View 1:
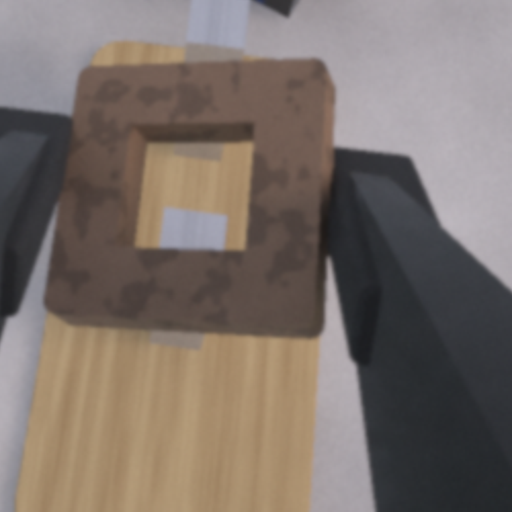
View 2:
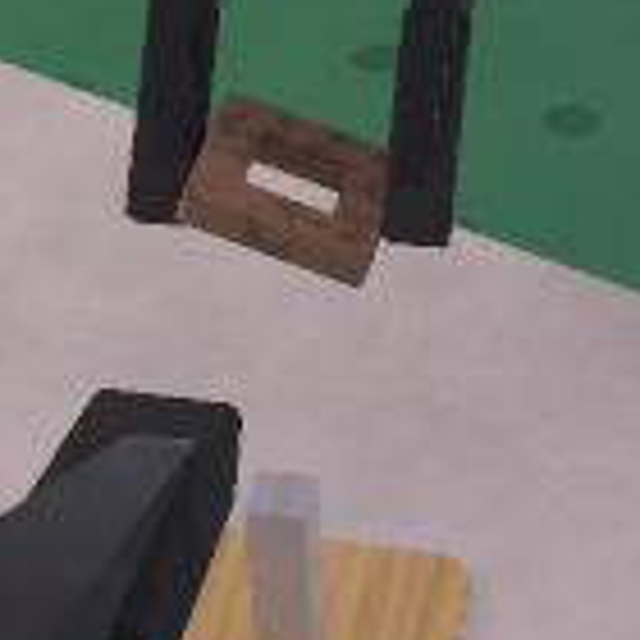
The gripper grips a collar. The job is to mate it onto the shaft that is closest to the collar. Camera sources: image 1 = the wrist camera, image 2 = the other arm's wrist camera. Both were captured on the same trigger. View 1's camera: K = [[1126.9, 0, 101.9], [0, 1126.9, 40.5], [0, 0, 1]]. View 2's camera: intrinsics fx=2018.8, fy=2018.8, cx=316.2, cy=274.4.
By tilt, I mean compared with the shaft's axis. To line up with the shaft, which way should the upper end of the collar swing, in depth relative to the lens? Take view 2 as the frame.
Away from the lens
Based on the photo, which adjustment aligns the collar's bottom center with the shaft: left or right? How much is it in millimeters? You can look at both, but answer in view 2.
3.0 mm left
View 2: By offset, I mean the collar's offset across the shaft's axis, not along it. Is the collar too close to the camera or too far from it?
Too far
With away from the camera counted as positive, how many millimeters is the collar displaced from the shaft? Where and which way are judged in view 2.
9.7 mm
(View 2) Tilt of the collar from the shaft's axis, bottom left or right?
Left
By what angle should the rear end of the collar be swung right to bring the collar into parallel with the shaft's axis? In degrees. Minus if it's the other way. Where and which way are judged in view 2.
-19
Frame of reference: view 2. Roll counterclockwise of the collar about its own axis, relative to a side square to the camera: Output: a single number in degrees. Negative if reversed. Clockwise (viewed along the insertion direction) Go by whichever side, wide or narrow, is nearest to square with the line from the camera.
1
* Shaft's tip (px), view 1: (192, 241)
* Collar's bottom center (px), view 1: (200, 202)
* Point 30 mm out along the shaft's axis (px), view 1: (206, 167)
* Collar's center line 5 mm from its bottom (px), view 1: (186, 185)
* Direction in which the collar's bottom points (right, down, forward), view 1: [0.35, 0.45, 0.82]
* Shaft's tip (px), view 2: (281, 493)
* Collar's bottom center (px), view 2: (286, 202)
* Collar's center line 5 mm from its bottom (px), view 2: (297, 174)
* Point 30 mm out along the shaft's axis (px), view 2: (272, 336)
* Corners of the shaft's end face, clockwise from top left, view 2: (258, 470), (317, 476), (305, 518), (244, 511)
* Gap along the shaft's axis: 46.1 mm
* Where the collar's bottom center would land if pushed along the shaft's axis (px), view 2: (299, 449)
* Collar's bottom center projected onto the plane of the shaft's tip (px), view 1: (180, 310)
